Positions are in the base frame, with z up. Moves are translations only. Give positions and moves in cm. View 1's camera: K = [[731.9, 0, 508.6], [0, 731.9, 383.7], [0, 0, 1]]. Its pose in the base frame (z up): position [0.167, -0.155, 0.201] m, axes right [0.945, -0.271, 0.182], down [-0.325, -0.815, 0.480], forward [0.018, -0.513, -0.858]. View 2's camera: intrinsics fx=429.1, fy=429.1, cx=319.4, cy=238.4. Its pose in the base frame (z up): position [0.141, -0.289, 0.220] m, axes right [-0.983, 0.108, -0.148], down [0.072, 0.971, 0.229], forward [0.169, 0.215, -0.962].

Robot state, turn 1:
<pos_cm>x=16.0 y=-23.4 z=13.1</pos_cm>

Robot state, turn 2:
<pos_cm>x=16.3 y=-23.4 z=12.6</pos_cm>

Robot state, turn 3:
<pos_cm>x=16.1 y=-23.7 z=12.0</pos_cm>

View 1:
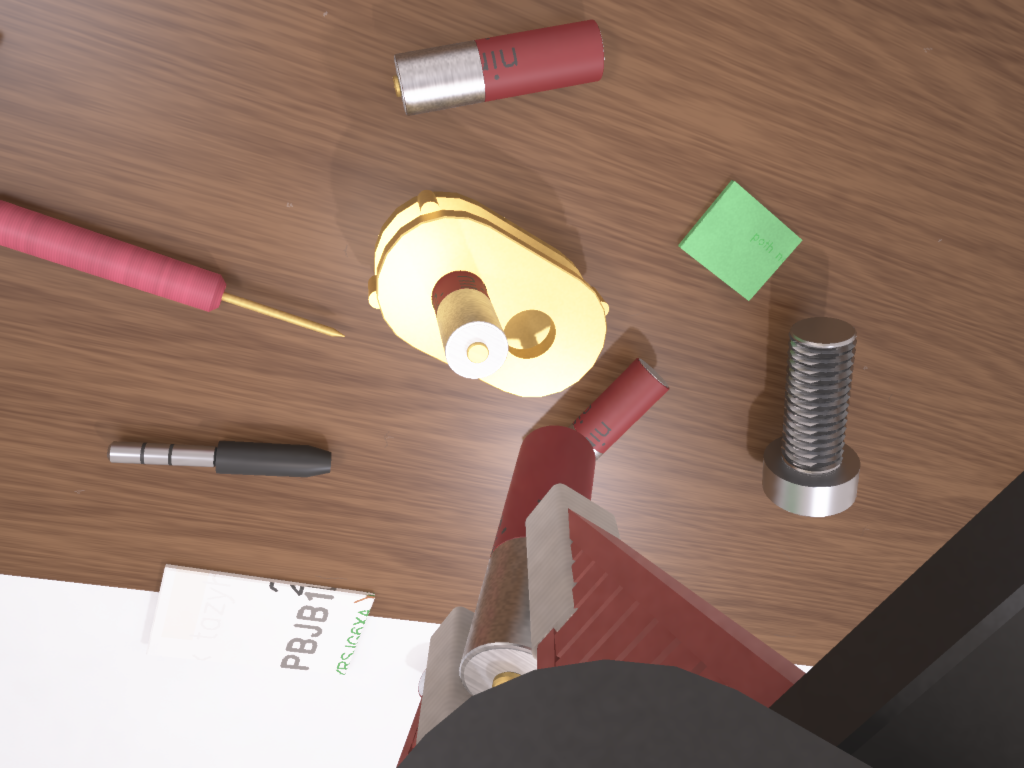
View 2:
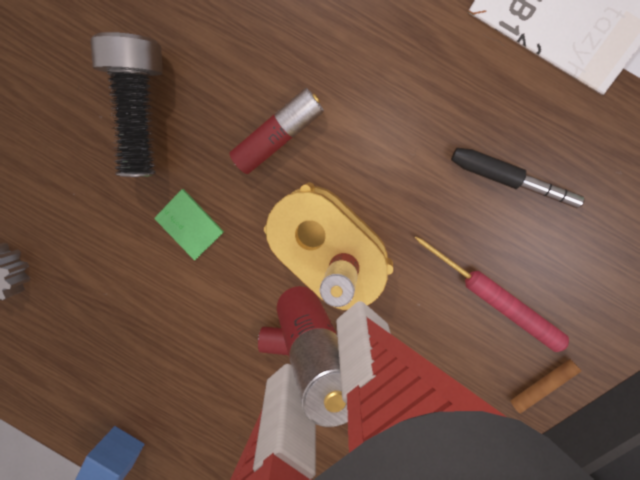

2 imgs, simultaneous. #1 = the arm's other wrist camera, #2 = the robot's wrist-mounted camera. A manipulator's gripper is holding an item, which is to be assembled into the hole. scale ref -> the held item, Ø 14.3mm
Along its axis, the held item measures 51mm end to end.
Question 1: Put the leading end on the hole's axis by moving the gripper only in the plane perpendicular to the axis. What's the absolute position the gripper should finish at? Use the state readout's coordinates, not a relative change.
x=16.8 y=-24.6 z=12.0
